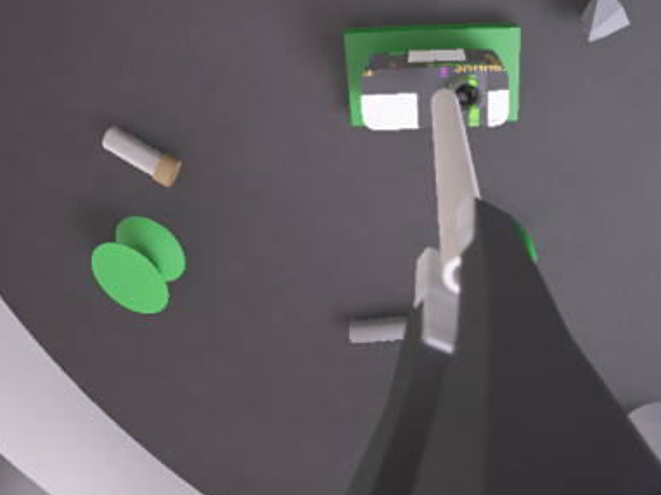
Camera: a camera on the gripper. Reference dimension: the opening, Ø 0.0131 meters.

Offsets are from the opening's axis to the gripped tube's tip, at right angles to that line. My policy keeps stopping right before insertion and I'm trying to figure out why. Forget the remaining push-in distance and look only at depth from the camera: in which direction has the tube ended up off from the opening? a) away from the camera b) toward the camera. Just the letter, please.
b
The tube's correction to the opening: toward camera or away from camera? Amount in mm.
Away from camera, 6 mm.
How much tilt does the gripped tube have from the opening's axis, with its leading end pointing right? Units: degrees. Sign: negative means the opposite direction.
-1
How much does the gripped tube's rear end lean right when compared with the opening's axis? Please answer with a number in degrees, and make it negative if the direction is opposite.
+1
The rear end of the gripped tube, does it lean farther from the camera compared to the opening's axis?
No
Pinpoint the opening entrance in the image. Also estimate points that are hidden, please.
(467, 96)
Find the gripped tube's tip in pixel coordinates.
(444, 101)
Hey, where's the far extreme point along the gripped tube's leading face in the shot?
(447, 114)
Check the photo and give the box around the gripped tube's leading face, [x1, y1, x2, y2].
[431, 89, 457, 114]
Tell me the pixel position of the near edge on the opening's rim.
(465, 84)
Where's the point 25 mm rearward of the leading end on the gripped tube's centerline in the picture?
(447, 120)
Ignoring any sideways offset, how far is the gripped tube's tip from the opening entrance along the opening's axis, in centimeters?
Can't tell exactly from this far: probably 0.8 to 3.5 cm. A closer look would settle it.
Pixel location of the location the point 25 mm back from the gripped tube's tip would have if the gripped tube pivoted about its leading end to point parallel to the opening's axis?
(447, 122)
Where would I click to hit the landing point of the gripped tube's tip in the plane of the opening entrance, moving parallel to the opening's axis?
(443, 90)
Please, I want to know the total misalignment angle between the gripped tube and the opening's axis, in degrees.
2
